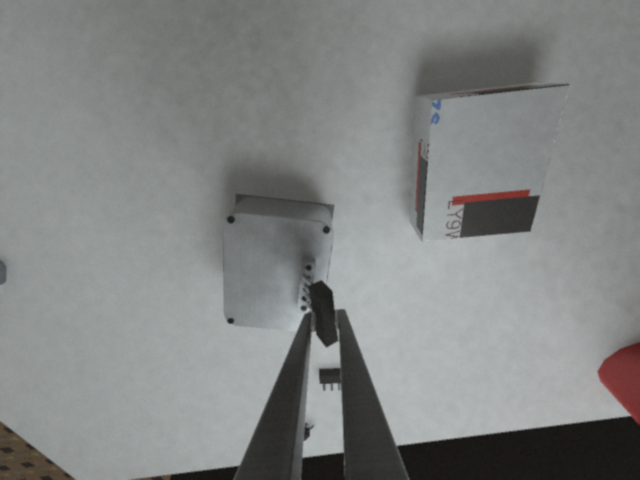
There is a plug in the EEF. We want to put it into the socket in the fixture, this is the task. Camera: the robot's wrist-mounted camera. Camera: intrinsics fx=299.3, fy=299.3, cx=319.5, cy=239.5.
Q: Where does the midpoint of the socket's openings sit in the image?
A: (306, 288)
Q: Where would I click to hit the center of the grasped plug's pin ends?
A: (306, 294)
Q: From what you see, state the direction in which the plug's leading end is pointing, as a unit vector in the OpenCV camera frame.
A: [-0.50, -0.40, 0.77]
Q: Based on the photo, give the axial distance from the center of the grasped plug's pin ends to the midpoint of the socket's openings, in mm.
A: 7 mm
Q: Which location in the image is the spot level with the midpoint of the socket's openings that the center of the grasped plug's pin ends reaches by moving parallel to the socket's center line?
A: (306, 288)
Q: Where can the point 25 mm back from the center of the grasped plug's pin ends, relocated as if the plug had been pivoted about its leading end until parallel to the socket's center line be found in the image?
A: (305, 318)
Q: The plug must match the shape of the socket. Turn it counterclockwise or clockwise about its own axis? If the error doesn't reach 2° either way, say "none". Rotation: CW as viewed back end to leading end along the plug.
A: Clockwise
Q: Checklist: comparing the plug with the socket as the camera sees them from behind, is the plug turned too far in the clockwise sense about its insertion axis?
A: No
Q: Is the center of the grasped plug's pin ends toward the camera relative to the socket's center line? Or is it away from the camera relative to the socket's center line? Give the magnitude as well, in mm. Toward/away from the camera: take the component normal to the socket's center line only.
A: 0 mm
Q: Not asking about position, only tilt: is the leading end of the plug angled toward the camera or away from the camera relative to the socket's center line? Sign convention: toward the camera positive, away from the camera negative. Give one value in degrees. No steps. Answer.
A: 2
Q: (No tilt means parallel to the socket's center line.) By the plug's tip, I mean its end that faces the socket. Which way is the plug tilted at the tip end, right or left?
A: Left
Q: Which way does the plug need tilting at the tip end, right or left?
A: Right
